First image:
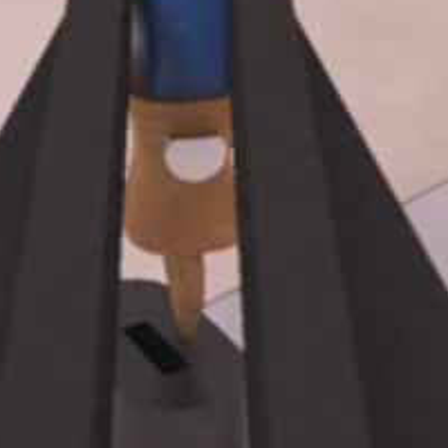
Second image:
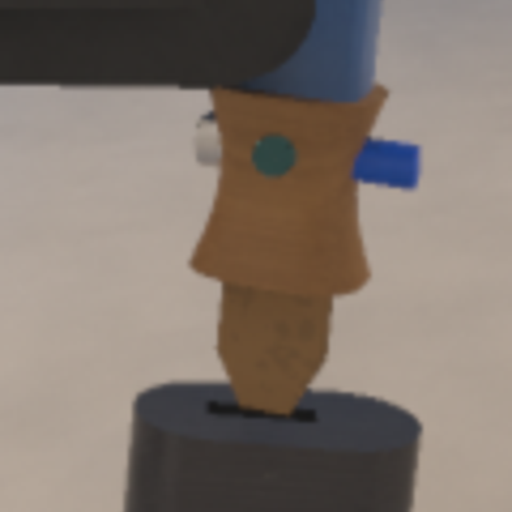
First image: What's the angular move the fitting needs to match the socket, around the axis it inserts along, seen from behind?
18 degrees counterclockwise

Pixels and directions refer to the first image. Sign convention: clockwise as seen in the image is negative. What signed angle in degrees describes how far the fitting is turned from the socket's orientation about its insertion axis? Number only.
-18

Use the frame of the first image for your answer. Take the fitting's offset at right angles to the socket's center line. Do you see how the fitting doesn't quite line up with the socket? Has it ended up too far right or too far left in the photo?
It's ended up too far right.

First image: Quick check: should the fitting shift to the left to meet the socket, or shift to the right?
It should shift to the left.

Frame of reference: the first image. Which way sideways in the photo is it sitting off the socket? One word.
right

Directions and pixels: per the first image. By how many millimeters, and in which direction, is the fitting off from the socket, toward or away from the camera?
1.9 mm away from the camera

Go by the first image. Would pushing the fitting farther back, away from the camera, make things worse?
Yes

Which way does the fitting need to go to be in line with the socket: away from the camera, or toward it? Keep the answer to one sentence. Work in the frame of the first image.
It needs to go toward the camera.
